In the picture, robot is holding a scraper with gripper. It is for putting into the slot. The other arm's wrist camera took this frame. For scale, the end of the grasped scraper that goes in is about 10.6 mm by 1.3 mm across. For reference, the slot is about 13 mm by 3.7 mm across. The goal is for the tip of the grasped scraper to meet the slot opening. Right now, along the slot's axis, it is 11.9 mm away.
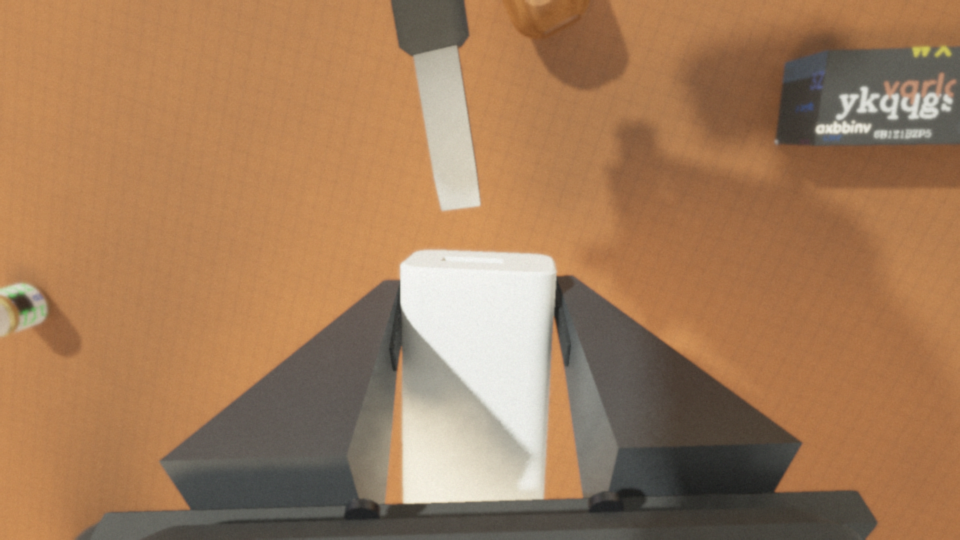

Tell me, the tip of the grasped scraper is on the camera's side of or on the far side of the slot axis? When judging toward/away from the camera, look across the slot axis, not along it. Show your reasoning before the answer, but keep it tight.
Tip at [461, 207], slot at [472, 259]
Gap along the axis ≈ 11.9 mm
Pushed straight in, it lands at [460, 256]
Its miss has a component of 2.9 px away from the camera
Scale that way ≈ 0.83 px/mm
Offset = 2.9 / 0.83 = 3.5 mm
Answer: Far side
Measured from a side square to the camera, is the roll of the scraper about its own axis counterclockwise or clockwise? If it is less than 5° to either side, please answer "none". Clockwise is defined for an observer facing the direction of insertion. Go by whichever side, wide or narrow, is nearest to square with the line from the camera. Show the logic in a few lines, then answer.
Across its tip, its midline runs from [442, 210] to [480, 205]
Square to the camera, that would run from [440, 211] to [481, 204]
So it's rolled about 20° clockwise
Answer: Clockwise
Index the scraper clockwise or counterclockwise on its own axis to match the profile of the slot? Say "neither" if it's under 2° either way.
Counterclockwise
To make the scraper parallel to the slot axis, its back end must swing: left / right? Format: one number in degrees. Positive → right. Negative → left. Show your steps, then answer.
Tip at [461, 207]
30 mm back along its center line: [440, 77]
If it were straight, that would be at [463, 75]
The difference has a component of 23.2 px left
At about 4.41 px/mm, that's 23.2 / 4.41 = 5.3 mm
Its back end leans asin(5.3 / 30) = 10° that way, so its tip points right
Answer: +10
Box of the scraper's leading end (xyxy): [441, 205, 480, 210]
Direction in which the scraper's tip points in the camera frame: [0.15, 0.97, 0.20]
